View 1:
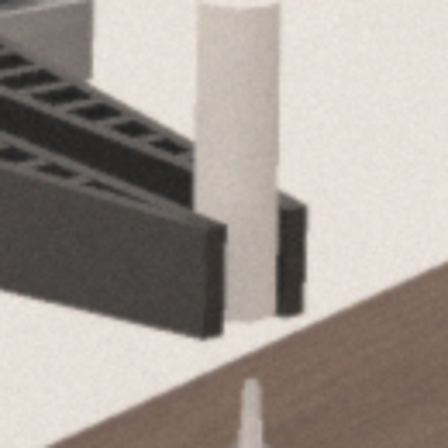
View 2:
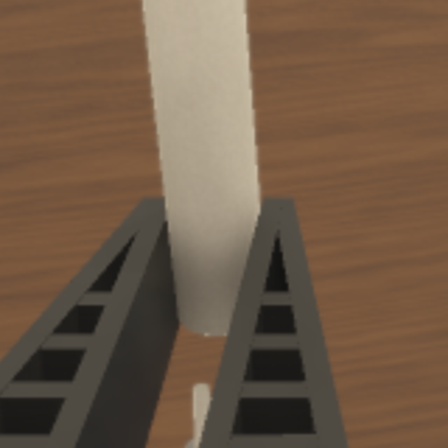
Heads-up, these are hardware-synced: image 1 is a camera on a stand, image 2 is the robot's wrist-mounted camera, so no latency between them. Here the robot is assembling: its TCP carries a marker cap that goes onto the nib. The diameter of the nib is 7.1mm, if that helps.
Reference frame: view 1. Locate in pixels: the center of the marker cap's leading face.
[234, 310]
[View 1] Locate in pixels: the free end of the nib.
[251, 381]
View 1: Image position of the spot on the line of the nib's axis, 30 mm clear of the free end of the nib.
[255, 184]
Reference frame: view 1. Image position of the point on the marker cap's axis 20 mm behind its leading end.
[236, 177]
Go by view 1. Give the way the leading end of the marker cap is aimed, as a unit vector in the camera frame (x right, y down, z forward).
[-0.03, 0.94, 0.33]
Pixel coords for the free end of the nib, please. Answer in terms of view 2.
[200, 387]
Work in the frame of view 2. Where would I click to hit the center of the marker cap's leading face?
[223, 313]
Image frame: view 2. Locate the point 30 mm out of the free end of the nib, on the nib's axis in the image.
[180, 194]
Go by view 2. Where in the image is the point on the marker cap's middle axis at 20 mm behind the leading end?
[210, 179]
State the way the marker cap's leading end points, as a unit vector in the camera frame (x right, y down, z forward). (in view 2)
[0.00, 0.86, 0.51]
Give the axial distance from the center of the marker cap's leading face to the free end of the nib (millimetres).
11.9
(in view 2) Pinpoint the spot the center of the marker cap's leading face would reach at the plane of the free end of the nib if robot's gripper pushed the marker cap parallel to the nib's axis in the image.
[230, 386]
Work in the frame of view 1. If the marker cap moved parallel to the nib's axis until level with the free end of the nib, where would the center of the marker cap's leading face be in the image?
[233, 388]
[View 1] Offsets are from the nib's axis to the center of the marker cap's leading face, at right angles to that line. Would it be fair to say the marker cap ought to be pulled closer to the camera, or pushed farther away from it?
pushed
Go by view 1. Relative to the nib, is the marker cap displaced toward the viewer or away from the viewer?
Toward the viewer
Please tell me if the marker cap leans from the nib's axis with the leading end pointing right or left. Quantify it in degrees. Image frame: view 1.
0 deg
